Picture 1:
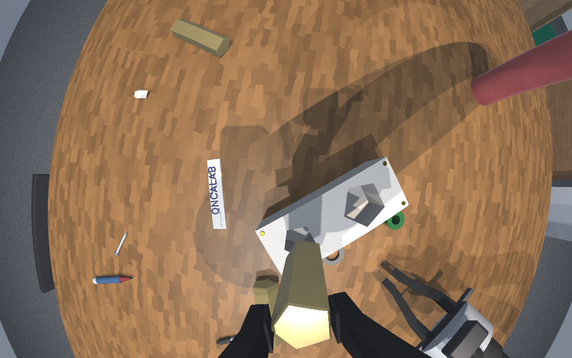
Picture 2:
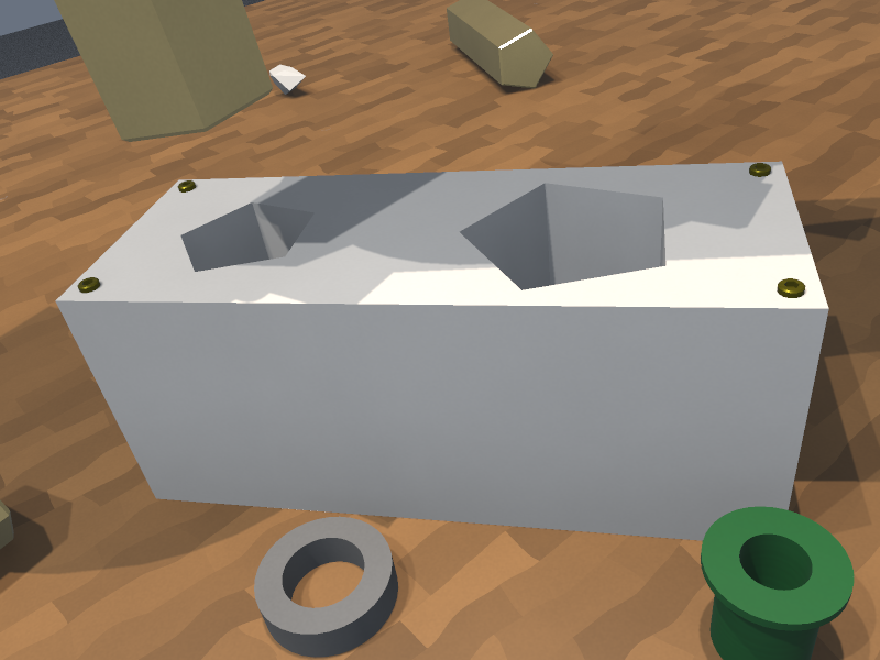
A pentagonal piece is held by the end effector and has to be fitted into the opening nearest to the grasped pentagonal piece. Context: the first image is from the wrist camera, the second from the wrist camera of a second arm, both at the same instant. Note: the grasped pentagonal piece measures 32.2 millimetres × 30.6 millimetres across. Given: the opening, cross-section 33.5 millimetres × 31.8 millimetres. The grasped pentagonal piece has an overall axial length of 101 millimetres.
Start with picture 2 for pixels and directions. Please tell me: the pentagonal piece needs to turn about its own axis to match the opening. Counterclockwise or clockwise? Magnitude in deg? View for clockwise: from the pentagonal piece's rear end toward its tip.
21° counterclockwise
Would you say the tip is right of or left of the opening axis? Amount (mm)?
1.8 mm left
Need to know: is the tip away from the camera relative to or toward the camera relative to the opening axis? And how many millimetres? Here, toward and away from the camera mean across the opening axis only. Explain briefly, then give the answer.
Picture 2: tip at (198, 112), opening at (245, 234)
Picture 1: tip at (305, 255), opening at (299, 241)
Let g be the gap along the axis, d the offset away from picture 2's camera, and s the offset to the right in picture 2
s ≈ -1.8 mm
In picture 2 it looks 27.1 mm out along the axis: 0.9 g + 0.44 d = 27.1
In picture 1 it looks 13.2 mm out along the axis: 0.27 g - 0.64 d - 0.72 s = 13.2
Solving: g = 32.5 mm, d = -4.9 mm
Final answer: 4.9 mm toward
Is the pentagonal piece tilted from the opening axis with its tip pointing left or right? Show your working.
Tip at (198, 112)
20 mm back along its center line: (157, 14)
If it were straight, that would be at (166, 13)
The difference has a component of 9.0 px left
At about 5.23 px/mm, that's 9.0 / 5.23 = 1.7 mm
Its rear end leans asin(1.7 / 20) = 5° that way, so its tip points right
Final answer: right
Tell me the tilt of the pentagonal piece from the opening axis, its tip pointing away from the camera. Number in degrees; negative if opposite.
-3
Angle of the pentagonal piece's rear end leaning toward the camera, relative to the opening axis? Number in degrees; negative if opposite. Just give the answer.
-3
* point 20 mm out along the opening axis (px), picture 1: (300, 247)
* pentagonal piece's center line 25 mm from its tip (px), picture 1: (304, 267)
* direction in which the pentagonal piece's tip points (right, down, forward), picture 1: [0.09, -0.04, 1.00]
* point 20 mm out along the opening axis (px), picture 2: (221, 157)
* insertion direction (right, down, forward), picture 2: [0.13, 0.80, 0.59]
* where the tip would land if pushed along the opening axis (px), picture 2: (241, 245)
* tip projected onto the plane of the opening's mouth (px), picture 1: (302, 245)
